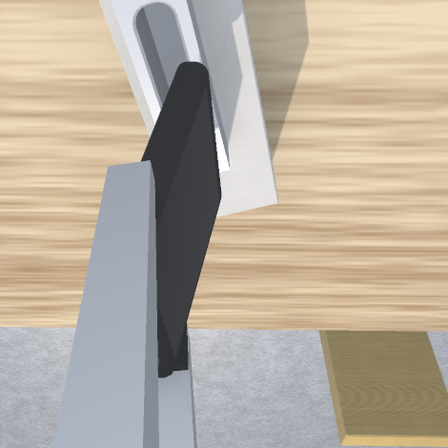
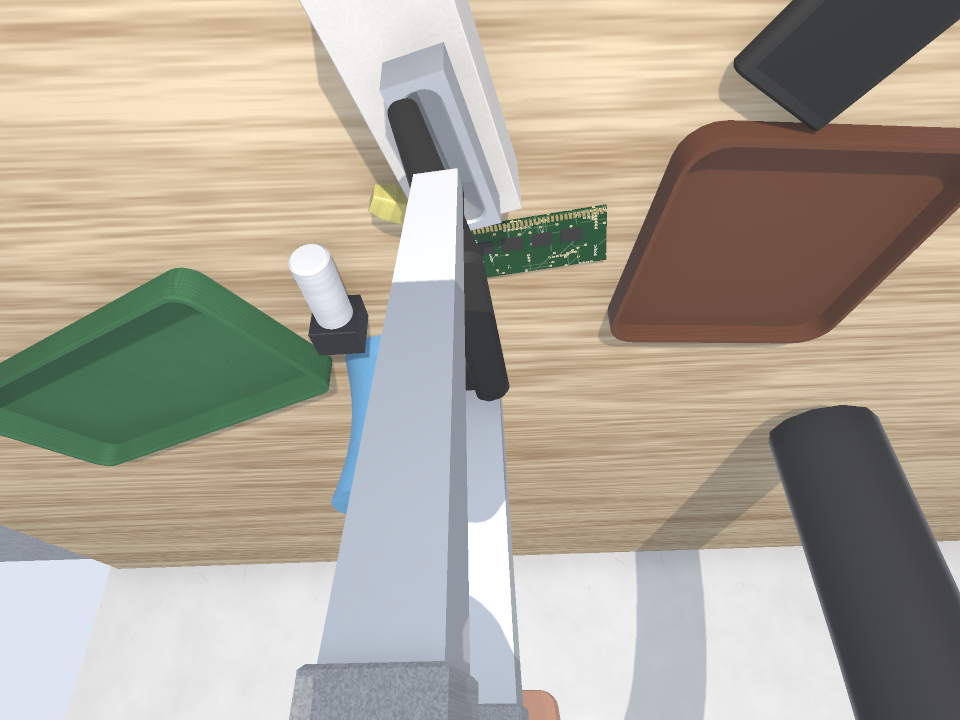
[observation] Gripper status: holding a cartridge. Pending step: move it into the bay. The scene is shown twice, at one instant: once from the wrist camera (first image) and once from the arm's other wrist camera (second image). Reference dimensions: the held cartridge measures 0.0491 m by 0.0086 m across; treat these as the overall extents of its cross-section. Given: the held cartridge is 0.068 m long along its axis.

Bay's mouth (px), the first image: x=177, y=95
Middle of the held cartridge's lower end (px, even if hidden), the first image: x=202, y=137
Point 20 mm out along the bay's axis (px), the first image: x=176, y=133
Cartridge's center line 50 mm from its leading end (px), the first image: x=159, y=271
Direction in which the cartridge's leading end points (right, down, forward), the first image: [0.25, -0.85, 0.46]
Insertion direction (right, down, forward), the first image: [0.02, -0.80, 0.60]
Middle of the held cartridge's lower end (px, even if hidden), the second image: x=421, y=177
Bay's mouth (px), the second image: x=447, y=164
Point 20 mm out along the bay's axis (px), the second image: x=448, y=209
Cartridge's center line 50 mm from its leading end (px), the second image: x=461, y=287
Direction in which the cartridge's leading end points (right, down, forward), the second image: [-0.26, -0.73, 0.63]
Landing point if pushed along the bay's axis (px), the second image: x=422, y=149
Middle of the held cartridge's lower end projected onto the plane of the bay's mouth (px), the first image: x=202, y=114

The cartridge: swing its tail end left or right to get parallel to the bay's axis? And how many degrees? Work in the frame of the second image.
Left, 12°

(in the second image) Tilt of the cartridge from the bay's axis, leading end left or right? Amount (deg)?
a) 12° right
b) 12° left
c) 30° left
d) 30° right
b

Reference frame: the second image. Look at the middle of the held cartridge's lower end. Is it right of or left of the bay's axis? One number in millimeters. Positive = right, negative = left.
-8.0

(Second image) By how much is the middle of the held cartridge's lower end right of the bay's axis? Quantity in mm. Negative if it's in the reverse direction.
-8.0

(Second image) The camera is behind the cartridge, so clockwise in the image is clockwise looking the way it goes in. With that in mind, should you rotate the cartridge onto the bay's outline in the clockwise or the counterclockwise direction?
Rotate it in the counterclockwise direction.

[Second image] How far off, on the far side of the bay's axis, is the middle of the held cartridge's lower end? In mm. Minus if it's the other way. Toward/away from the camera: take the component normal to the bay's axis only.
-5.3

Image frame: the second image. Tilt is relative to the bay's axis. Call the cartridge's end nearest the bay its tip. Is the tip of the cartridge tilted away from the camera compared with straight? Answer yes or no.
yes

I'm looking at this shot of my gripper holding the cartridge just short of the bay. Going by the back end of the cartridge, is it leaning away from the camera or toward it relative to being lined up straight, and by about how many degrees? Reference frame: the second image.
Toward the camera, 9°

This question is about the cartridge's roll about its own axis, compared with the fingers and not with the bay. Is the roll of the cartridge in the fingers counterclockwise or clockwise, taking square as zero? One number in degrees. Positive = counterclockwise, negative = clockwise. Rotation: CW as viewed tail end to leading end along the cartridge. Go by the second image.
0

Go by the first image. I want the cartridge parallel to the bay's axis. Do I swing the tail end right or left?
Right

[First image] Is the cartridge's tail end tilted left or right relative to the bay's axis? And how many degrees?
Left, 13°
